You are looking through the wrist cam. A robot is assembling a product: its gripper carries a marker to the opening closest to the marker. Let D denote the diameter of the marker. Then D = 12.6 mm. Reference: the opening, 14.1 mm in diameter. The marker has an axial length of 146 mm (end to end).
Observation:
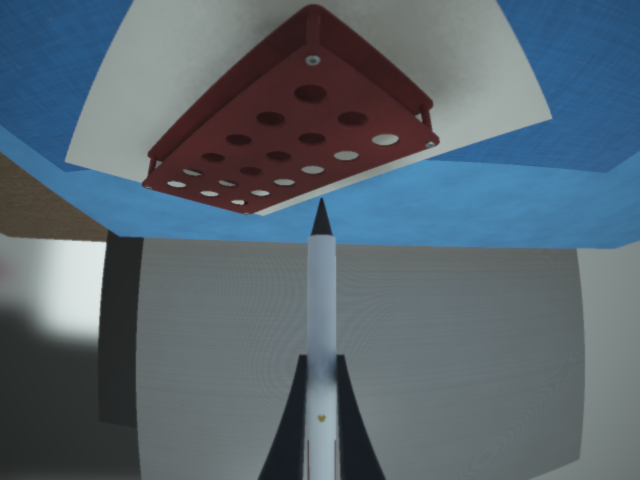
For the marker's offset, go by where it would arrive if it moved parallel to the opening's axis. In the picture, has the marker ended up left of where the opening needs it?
No
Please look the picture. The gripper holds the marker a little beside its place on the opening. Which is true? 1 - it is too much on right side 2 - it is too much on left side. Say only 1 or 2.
1
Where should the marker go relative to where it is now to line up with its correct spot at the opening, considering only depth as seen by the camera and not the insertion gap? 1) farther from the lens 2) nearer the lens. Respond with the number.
1
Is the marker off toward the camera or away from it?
toward
